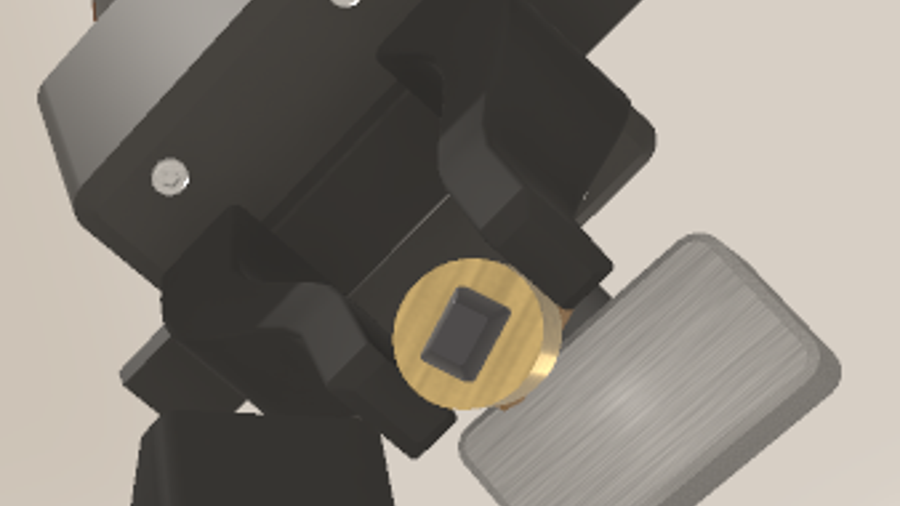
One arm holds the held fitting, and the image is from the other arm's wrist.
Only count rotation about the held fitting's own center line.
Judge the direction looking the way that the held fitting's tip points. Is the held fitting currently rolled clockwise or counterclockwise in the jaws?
Clockwise
